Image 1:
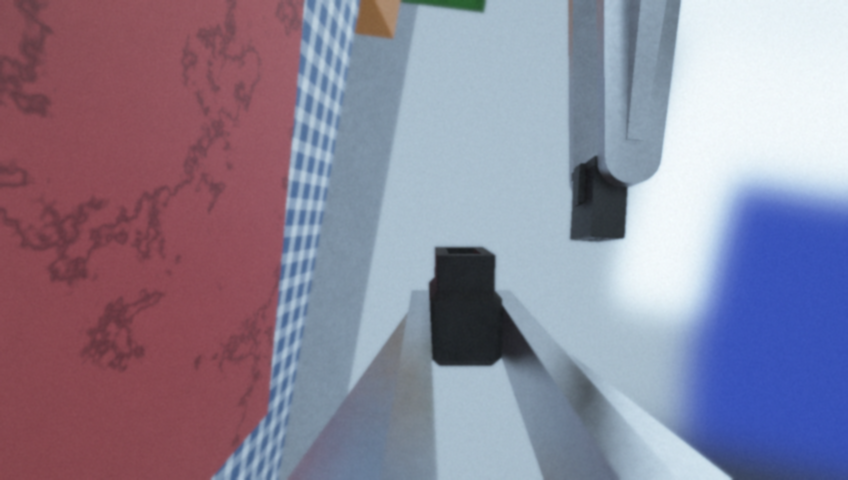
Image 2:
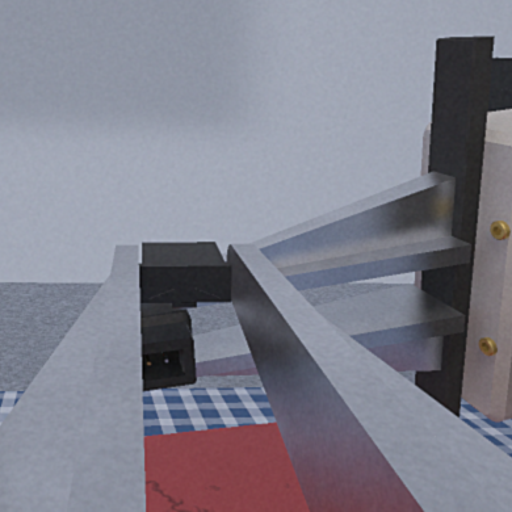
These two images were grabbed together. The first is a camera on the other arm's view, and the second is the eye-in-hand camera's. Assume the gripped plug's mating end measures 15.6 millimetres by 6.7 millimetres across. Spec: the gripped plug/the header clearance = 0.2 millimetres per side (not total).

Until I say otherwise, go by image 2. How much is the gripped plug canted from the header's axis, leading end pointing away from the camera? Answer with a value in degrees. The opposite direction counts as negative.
6
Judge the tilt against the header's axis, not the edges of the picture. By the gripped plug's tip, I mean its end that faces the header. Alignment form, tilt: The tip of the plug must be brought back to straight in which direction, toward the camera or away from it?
The tip must be brought back 6° toward the camera.
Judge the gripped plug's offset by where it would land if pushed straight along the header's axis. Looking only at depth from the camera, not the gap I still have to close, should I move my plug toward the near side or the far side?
Toward the far side.
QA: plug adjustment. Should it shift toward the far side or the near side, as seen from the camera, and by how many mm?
Far side, 25.3 mm
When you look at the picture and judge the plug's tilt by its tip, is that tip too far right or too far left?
The tip is too far right.
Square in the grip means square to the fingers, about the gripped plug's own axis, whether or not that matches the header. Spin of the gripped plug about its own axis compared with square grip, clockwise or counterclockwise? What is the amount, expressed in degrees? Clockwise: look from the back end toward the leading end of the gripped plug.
0°
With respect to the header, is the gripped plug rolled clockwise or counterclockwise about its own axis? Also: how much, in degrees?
clockwise, 5°
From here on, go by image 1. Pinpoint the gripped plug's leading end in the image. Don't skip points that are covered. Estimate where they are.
[594, 239]
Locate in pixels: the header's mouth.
[462, 250]
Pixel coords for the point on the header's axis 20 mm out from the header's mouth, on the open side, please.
[462, 164]
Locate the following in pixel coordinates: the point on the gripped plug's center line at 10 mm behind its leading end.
[597, 193]
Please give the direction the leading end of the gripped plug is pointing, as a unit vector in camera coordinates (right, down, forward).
[-0.07, 1.00, -0.04]
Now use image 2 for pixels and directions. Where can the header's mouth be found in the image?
[150, 367]
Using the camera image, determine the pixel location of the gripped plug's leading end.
[178, 256]
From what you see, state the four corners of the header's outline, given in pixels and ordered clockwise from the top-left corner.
[114, 358], [183, 348], [185, 375], [117, 385]
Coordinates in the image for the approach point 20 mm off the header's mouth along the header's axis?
[165, 424]
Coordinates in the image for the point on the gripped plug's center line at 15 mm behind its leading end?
[184, 282]
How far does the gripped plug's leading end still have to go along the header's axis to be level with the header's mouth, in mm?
3.1 mm
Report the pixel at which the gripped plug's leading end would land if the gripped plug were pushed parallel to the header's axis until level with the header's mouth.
[175, 251]
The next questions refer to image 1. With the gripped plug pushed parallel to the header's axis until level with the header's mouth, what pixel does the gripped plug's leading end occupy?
[594, 254]
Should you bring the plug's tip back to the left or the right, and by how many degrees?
The right, 3°
